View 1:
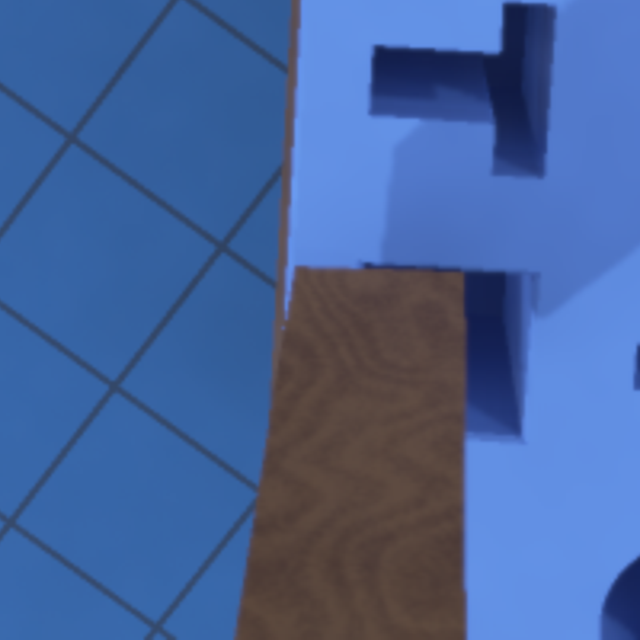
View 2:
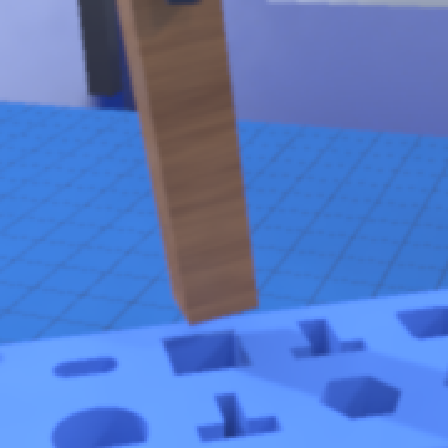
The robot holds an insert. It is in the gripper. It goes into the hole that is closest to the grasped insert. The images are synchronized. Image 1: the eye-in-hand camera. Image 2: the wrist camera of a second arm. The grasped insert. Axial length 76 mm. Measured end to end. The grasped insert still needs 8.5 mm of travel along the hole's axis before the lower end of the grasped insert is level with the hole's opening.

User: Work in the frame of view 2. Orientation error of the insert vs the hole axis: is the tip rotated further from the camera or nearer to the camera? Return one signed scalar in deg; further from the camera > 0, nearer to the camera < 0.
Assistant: -0.6
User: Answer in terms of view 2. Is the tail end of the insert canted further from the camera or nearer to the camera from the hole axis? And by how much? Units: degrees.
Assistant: 0.6 degrees further
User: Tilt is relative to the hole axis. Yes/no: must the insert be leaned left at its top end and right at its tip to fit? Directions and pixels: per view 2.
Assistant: no
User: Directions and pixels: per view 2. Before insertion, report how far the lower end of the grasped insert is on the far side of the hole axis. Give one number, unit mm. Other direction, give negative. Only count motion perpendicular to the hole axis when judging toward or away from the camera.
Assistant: 7.8
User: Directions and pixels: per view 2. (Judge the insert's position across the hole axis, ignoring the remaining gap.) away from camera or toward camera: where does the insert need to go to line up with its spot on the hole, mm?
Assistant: toward camera, 7.8 mm
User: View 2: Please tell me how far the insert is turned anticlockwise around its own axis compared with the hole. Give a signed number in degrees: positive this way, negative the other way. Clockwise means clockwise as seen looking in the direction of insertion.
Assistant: 3.1
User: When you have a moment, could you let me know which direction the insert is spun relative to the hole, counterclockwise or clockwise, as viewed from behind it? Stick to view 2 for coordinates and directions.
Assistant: Counterclockwise
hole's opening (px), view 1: x=443, y=352
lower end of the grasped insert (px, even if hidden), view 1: x=379, y=342
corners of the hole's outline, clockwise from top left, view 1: x=362, y=264, x=534, y=276, x=523, y=439, x=353, y=425
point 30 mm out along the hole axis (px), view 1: x=454, y=486
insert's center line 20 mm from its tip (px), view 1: x=371, y=453
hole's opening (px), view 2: x=205, y=351
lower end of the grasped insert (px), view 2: x=215, y=303
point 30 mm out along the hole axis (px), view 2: x=201, y=227
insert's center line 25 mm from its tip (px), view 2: x=198, y=198
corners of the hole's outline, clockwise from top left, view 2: x=162, y=339, x=233, y=330, x=251, y=364, x=175, y=374
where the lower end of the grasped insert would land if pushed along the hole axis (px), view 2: x=216, y=336
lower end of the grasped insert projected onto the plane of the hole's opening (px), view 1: x=378, y=310
